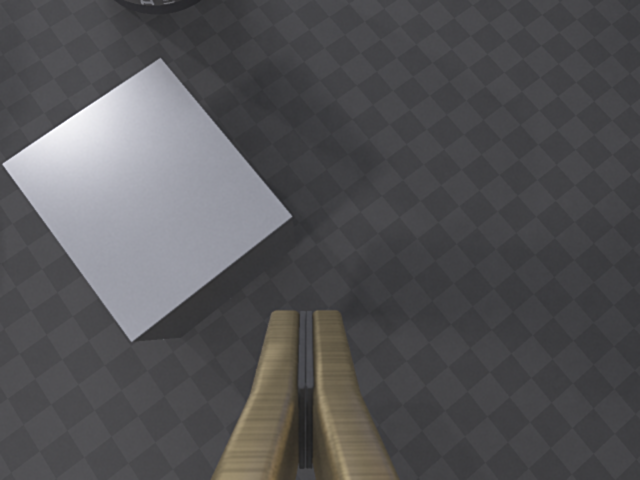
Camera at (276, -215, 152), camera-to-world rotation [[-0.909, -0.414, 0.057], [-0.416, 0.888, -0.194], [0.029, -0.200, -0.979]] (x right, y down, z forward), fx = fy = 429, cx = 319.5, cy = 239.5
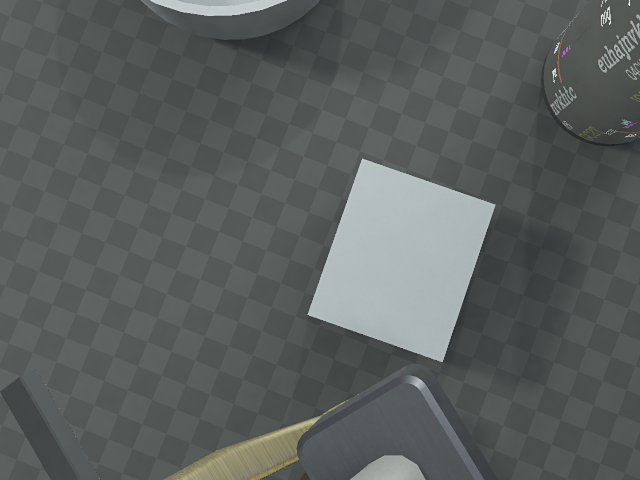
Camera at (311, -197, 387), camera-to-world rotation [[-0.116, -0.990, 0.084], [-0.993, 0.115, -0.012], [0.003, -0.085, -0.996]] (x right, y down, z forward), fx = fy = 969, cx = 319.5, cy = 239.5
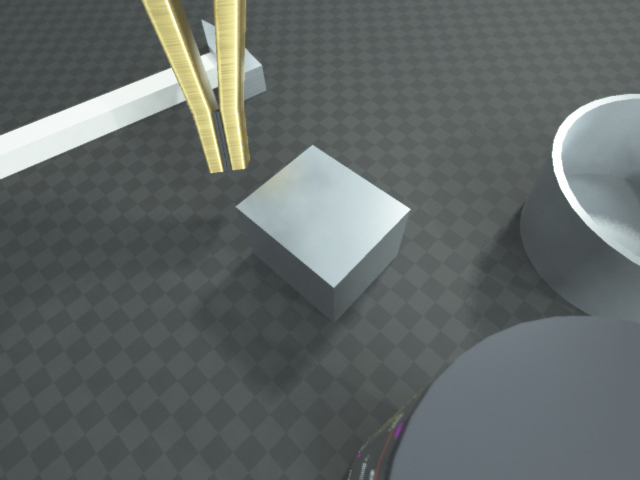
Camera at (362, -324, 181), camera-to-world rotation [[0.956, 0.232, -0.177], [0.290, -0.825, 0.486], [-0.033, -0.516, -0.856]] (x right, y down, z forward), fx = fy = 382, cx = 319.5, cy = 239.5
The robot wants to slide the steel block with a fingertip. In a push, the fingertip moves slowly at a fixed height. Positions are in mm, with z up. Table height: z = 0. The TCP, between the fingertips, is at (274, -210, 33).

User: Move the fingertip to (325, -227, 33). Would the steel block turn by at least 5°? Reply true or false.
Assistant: false
